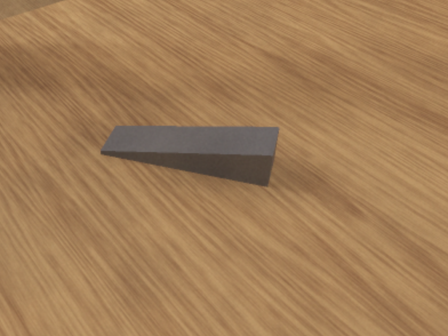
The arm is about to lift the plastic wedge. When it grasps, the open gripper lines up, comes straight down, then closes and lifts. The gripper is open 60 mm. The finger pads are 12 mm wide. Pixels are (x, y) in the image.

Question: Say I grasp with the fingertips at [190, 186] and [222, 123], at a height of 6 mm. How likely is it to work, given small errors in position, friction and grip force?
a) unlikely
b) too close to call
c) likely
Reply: c
